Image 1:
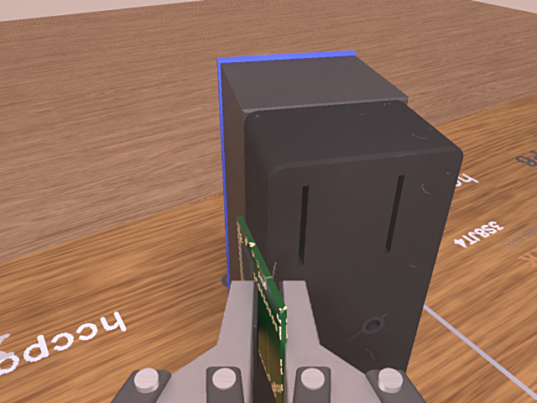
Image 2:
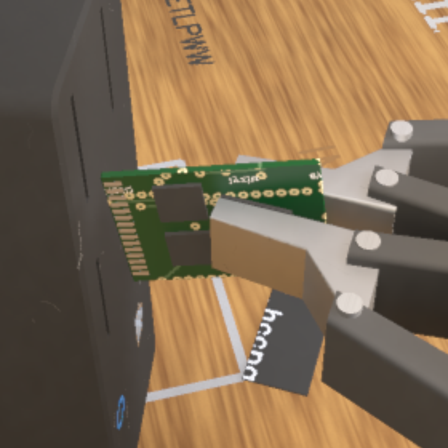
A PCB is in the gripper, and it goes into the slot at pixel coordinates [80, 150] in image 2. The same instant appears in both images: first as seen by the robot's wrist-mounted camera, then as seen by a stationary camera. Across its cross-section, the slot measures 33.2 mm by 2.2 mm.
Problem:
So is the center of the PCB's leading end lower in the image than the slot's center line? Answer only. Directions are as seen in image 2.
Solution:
yes
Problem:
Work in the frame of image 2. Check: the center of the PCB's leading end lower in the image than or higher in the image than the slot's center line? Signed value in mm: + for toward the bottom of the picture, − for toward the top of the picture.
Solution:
16.6
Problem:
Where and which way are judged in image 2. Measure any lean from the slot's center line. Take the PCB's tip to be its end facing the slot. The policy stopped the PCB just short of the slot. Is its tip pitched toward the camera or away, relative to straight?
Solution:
Its tip is pitched away from the camera.
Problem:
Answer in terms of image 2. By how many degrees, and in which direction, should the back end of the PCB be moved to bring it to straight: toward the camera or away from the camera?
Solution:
4°, away from the camera
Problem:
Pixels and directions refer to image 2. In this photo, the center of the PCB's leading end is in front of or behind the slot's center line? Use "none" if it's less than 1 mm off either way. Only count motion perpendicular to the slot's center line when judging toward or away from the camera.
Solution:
in front
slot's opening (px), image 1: (303, 228)
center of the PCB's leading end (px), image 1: (242, 262)
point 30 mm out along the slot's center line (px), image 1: (332, 290)
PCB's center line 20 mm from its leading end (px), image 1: (258, 303)
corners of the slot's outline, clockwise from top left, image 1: (302, 186), (309, 185), (303, 265), (297, 266)
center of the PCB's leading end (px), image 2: (118, 229)
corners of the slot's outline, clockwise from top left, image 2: (72, 92), (88, 197), (87, 204), (70, 98)
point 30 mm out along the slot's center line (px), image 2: (210, 158)
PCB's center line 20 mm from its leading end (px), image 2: (211, 224)
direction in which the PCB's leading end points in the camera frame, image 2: [-0.99, 0.07, 0.16]
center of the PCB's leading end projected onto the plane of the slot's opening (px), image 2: (57, 225)
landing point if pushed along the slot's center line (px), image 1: (235, 237)
